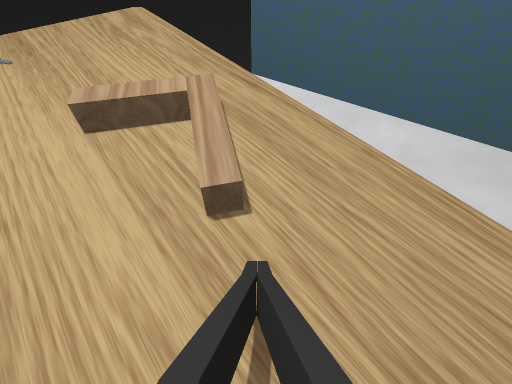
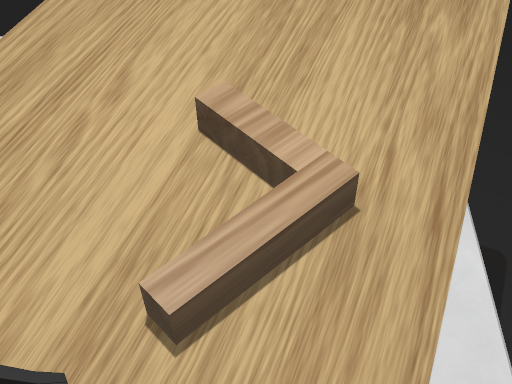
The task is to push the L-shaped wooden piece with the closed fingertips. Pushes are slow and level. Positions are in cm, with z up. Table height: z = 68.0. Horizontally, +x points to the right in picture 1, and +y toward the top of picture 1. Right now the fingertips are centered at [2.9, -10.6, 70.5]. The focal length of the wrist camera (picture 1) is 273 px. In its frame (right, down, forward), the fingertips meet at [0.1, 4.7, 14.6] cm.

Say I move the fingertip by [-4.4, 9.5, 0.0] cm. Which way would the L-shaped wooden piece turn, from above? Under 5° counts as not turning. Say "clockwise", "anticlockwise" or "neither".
neither
